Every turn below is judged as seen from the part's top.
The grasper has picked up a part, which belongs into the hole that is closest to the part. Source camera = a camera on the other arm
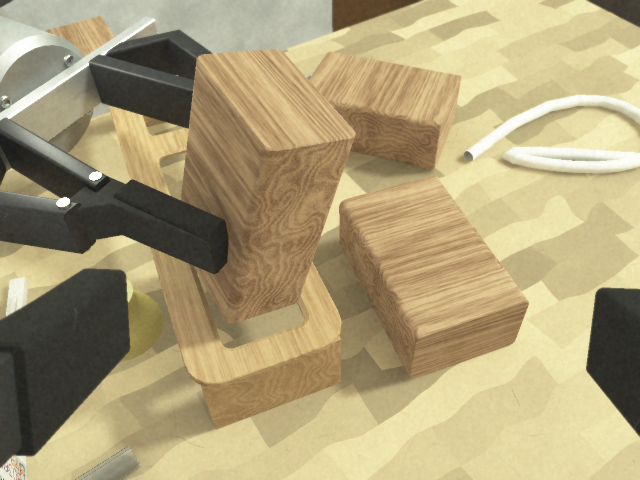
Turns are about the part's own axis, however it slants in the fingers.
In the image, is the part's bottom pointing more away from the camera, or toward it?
Away

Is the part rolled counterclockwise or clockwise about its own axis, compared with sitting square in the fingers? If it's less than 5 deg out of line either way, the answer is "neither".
Clockwise
